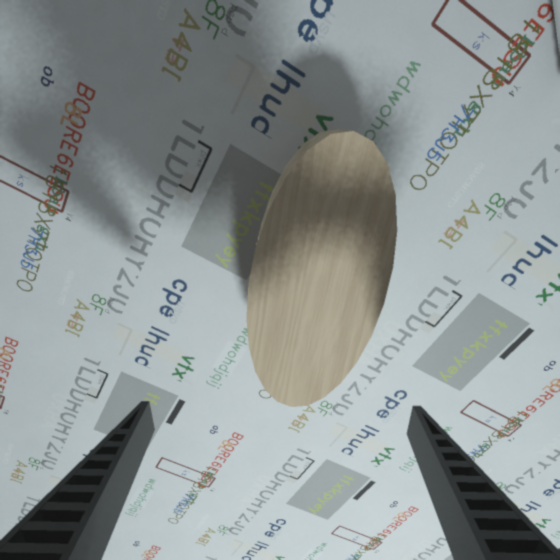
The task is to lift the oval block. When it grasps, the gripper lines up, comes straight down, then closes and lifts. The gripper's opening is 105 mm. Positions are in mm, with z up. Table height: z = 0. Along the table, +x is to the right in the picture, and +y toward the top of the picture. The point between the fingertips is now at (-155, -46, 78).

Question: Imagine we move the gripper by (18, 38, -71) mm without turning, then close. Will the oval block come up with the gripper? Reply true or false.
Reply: true
